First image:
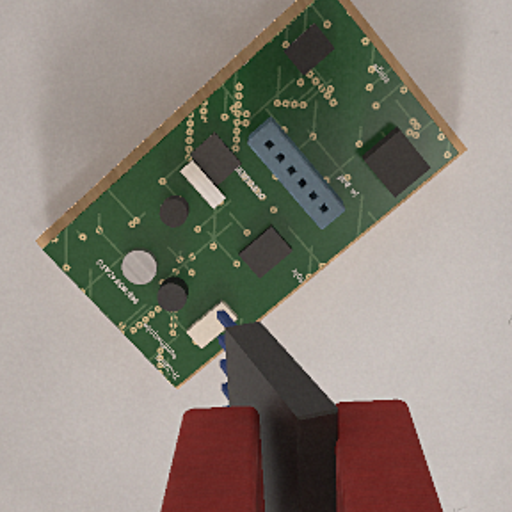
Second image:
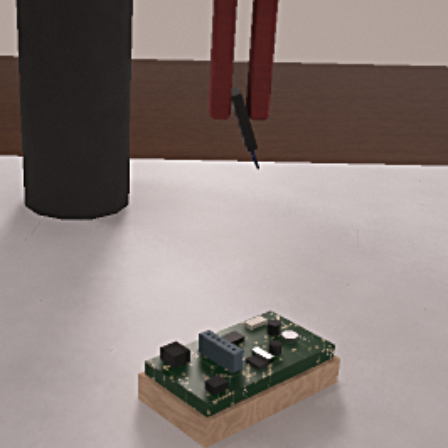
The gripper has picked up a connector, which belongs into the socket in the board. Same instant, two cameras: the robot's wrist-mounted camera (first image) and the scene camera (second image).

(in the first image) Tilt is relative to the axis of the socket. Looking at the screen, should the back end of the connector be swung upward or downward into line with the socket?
upward

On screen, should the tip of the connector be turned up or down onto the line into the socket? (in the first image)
down

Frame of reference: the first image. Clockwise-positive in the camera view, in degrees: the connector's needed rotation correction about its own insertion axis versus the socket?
-38°

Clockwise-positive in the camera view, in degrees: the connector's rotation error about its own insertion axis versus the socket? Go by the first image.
38°

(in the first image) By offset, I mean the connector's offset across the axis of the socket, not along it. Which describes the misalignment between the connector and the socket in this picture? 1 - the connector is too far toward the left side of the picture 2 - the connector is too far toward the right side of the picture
1

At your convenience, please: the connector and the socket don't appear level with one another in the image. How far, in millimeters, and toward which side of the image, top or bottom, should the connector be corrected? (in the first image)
Toward the top, 12.9 mm

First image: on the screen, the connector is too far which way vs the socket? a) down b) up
a

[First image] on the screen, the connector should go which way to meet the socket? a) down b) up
b

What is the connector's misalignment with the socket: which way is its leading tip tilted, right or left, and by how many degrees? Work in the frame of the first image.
Left, 20 degrees

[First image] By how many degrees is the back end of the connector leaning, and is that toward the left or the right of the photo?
20°, toward the right.
